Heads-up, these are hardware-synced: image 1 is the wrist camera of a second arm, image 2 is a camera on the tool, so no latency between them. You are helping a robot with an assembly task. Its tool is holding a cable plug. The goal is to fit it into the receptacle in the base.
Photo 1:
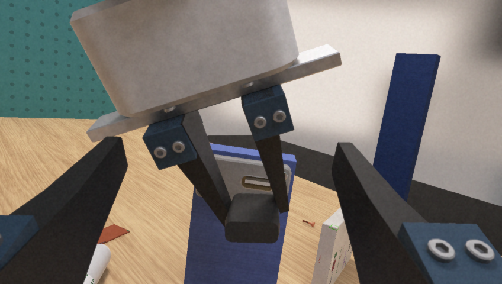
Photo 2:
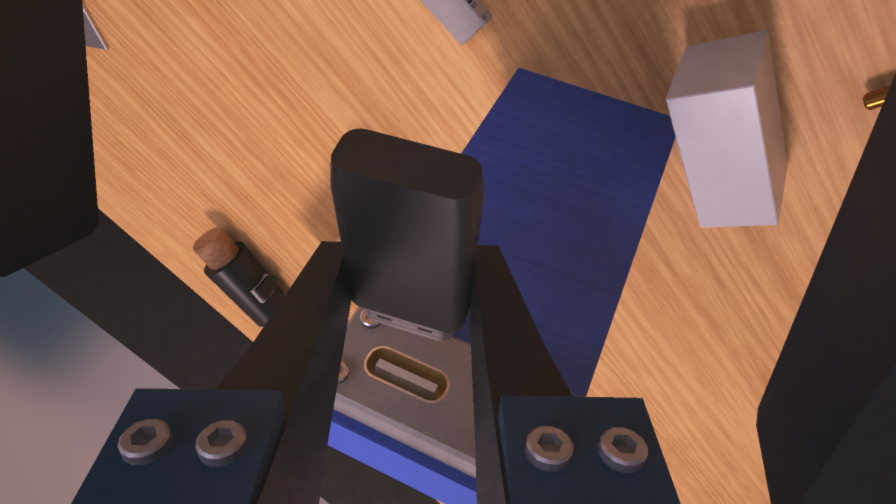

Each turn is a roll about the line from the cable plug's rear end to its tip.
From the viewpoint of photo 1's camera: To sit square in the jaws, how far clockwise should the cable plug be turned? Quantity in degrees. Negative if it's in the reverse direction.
-18
